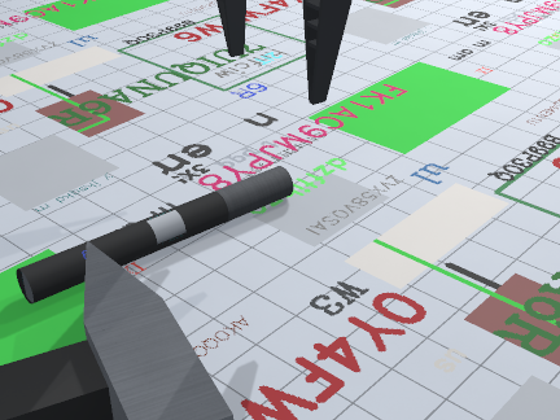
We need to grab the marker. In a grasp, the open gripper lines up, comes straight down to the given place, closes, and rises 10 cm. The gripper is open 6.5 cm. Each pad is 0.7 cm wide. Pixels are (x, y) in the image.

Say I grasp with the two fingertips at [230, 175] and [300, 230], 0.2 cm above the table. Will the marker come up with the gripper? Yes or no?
Yes
